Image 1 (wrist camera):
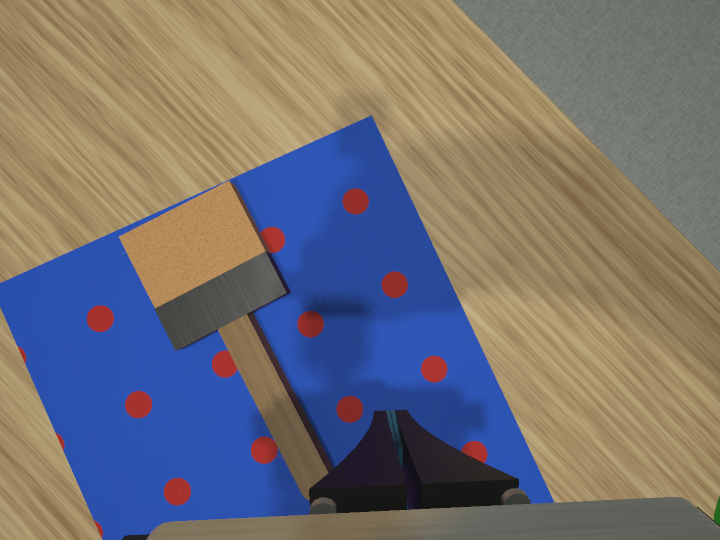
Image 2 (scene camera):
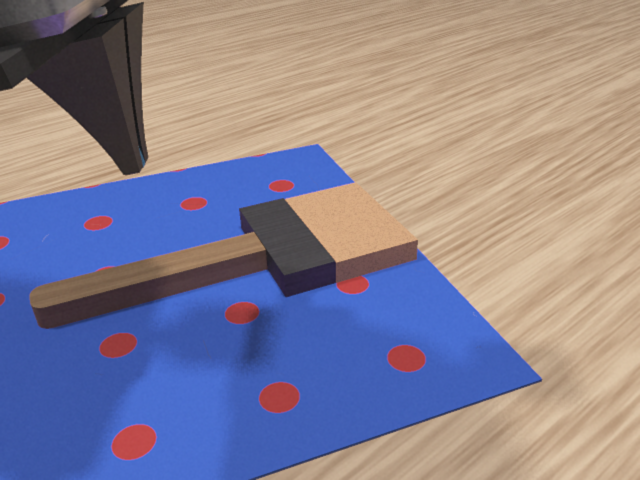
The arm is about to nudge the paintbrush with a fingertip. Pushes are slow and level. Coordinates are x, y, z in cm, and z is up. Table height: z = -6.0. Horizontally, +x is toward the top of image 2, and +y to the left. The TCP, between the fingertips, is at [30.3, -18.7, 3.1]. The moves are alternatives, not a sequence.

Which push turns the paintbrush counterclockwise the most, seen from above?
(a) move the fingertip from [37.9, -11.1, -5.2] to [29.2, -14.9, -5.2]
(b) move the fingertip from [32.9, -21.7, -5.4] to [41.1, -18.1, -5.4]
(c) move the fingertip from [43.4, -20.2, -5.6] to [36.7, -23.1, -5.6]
(a)
